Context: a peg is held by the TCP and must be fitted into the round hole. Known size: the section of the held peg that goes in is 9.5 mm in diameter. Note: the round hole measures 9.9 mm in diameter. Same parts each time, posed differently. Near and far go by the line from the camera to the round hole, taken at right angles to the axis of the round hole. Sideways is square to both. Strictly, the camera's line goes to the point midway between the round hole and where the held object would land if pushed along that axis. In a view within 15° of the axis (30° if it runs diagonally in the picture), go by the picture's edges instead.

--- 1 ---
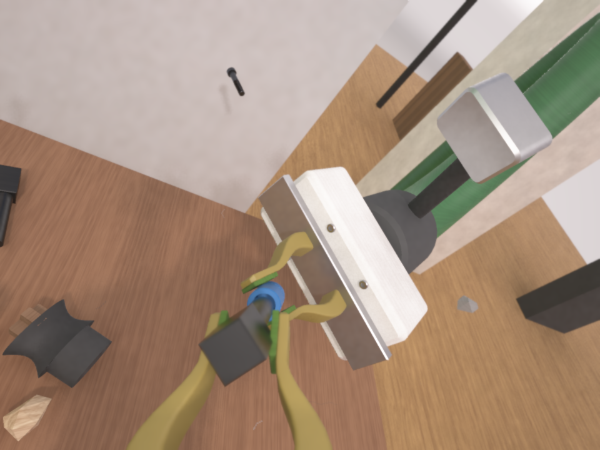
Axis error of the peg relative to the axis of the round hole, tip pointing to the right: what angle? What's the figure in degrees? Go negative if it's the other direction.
0.0

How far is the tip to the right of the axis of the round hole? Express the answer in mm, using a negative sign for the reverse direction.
+0.1

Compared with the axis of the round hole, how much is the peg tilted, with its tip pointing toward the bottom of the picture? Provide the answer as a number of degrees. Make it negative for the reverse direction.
0.0

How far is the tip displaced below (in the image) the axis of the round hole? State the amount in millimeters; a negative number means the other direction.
+0.1
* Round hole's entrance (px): (263, 305)
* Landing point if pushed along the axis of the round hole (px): (263, 305)

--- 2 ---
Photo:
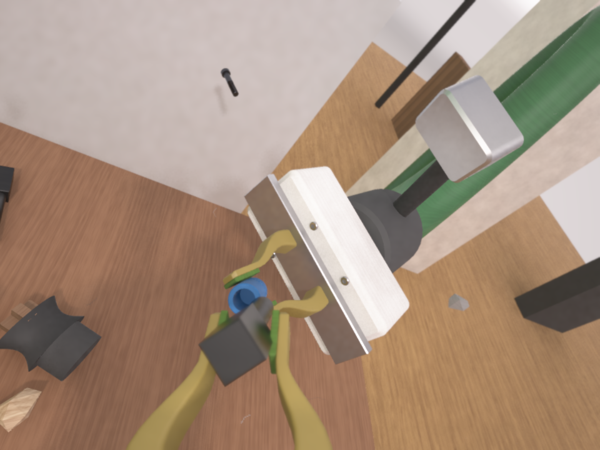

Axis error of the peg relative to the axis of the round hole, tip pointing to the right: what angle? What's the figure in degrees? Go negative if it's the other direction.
0.0

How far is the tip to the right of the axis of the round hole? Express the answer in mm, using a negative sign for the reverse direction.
+9.2

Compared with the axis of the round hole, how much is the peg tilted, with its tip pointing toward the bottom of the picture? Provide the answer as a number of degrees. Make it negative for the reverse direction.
0.0

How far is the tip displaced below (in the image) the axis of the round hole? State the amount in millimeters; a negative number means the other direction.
+1.3
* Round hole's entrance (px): (244, 300)
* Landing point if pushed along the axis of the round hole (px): (265, 303)

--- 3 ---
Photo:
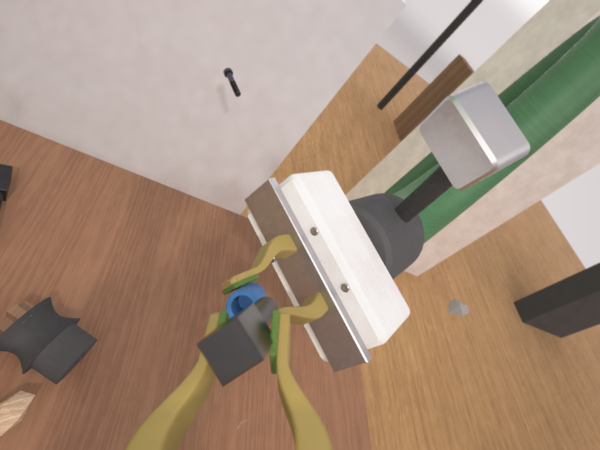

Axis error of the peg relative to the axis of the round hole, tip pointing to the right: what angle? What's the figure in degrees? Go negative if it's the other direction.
+2.2

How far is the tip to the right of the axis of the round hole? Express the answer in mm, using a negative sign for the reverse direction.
+11.1

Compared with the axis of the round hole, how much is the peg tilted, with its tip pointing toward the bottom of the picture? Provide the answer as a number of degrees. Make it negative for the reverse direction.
0.0

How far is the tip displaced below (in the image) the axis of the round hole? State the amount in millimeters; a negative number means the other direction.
-1.1
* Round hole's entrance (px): (242, 306)
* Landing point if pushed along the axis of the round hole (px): (268, 304)

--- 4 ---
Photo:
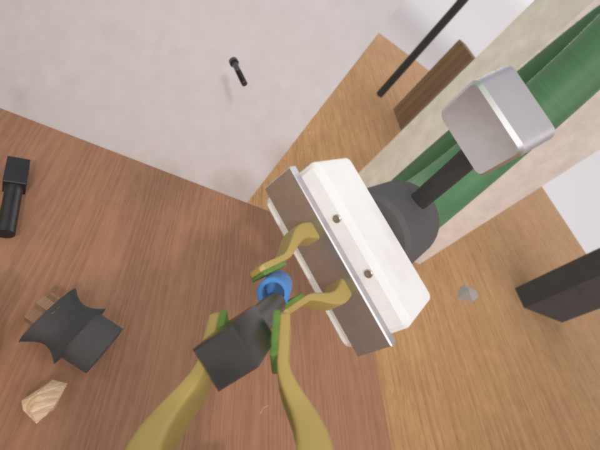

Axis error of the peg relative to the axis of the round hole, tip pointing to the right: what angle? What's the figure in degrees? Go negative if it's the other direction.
+6.9

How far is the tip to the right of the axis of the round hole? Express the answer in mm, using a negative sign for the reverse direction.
+1.6

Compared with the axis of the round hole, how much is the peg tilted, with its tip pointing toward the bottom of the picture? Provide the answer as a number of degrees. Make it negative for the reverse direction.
-1.8

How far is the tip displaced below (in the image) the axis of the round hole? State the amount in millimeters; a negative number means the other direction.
+2.2
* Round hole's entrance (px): (273, 293)
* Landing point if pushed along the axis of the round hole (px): (276, 298)

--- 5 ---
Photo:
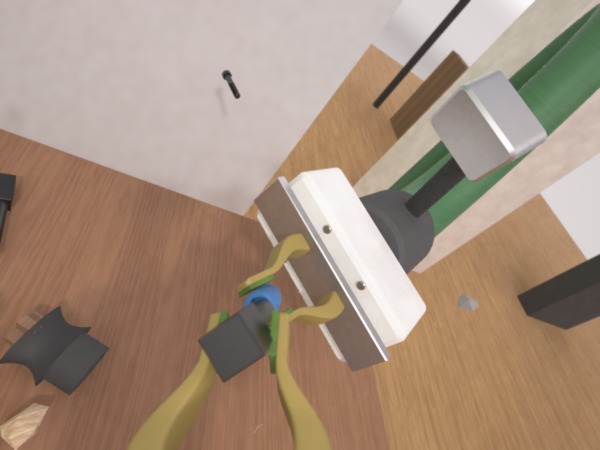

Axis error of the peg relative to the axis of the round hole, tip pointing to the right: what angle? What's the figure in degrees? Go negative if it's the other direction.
+0.7

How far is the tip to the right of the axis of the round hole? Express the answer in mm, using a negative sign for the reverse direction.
+2.0

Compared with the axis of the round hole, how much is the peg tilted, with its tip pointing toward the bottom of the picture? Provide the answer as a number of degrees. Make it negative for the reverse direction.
+2.0

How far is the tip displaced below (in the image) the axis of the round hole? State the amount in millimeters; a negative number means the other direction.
0.0
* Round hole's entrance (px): (259, 308)
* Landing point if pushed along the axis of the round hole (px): (264, 308)

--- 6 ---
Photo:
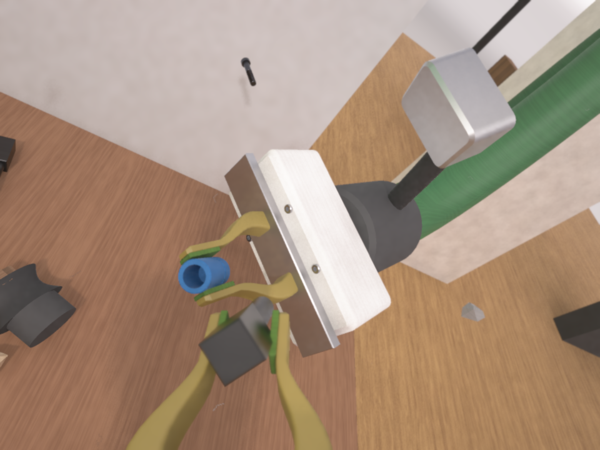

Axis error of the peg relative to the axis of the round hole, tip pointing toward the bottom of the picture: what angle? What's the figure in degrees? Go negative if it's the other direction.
-2.5

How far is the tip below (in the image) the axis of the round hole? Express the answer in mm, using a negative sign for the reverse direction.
+22.6

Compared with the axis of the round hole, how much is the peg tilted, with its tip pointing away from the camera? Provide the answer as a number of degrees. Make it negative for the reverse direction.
+4.6

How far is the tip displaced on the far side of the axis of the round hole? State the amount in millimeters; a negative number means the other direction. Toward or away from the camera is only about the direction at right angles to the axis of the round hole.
-21.3
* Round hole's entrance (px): (194, 276)
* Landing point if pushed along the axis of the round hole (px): (262, 308)

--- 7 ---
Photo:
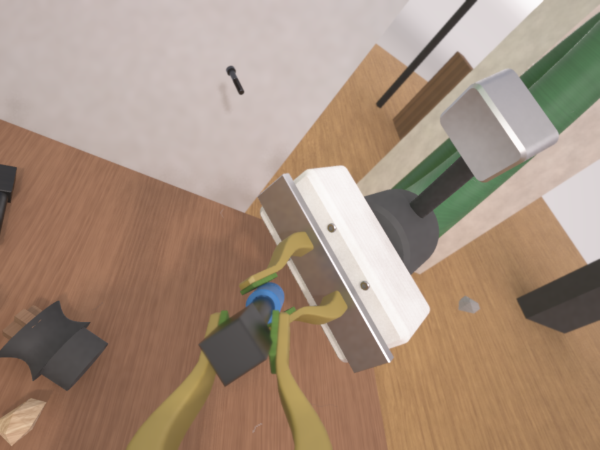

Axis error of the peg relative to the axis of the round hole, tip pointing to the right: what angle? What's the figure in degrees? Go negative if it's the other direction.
0.0

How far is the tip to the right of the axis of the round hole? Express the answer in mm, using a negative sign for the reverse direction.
0.0

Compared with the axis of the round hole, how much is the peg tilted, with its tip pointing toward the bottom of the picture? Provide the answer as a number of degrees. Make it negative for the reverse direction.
0.0

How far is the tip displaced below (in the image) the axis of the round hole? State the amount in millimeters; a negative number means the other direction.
0.0
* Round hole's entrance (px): (262, 307)
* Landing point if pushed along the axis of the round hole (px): (262, 307)
